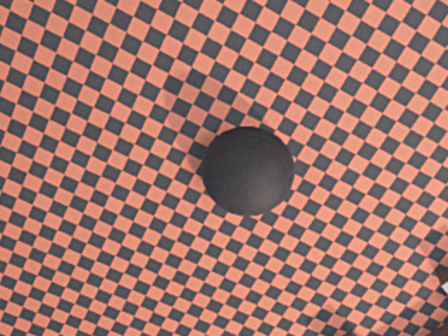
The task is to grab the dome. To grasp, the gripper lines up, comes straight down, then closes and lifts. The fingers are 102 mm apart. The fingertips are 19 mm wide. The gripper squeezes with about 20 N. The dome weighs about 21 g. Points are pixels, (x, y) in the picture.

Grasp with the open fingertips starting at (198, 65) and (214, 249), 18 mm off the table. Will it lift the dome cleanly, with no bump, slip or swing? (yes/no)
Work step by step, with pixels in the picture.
Way in: clear.
The fingers overlap it by 6 mm from their tips.
They meet a corner or a slope.
That's too steep for friction to hold.
Answer: no
